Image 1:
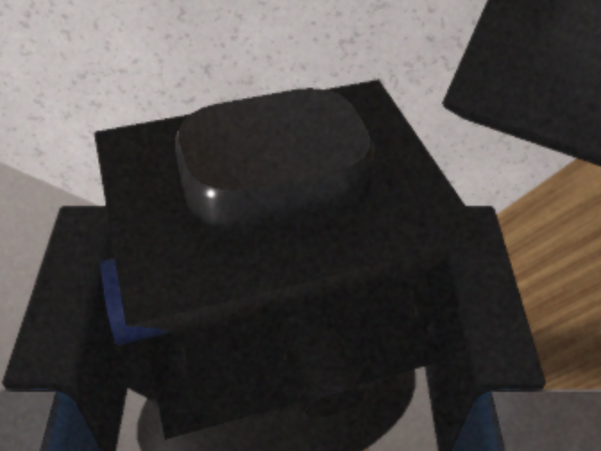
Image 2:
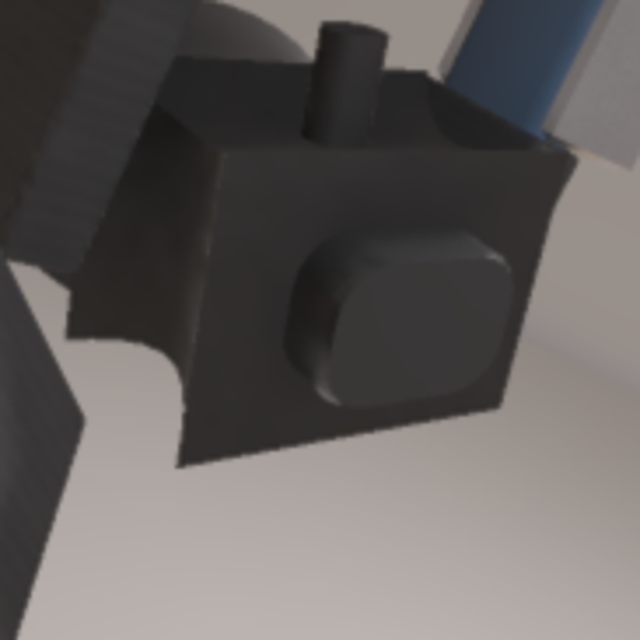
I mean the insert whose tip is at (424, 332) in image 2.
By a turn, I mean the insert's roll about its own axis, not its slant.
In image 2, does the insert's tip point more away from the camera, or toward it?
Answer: Toward
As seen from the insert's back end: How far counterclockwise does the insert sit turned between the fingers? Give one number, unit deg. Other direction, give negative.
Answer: -17.1
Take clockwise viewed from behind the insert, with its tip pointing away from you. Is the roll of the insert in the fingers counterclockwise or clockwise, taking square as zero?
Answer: Clockwise
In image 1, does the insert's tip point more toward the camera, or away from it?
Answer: Toward
